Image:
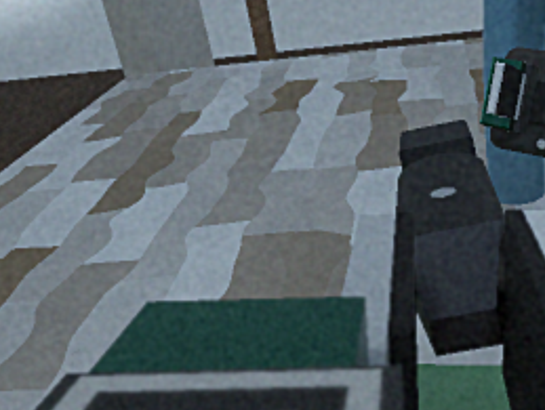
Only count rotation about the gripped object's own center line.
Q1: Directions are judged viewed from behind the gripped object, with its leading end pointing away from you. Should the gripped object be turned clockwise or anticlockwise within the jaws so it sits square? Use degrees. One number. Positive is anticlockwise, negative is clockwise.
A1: -10

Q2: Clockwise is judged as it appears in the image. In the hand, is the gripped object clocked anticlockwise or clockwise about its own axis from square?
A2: Anticlockwise
